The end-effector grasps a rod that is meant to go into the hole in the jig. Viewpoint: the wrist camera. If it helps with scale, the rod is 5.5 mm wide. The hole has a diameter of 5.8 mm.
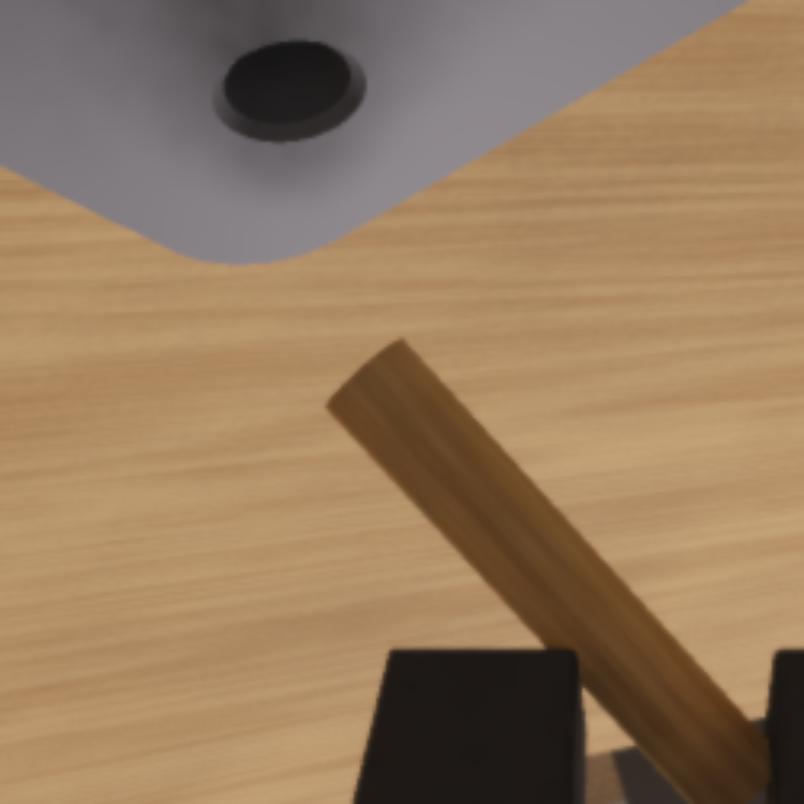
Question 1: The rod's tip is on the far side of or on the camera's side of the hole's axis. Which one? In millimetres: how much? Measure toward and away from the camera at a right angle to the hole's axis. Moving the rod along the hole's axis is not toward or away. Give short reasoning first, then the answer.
Tip at (364, 373), hole at (290, 93)
Gap along the axis ≈ 7.9 mm
Pushed straight in, it lands at (330, 246)
Its miss has a component of 157.0 px away from the camera
Scale that way ≈ 12.11 px/mm
Offset = 157.0 / 12.11 = 13.0 mm
So: 13.0 mm to the far side
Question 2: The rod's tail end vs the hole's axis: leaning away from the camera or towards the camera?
Away
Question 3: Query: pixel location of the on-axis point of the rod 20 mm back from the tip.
(620, 653)
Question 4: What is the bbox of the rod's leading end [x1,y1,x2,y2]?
[324, 338, 403, 408]
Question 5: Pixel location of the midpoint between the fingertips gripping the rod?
(675, 696)
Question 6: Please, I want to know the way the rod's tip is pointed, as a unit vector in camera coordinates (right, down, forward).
[-0.67, -0.74, -0.11]
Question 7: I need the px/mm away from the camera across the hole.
14.4
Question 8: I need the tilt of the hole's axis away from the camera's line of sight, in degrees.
52
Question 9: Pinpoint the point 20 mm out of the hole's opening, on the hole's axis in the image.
(396, 484)
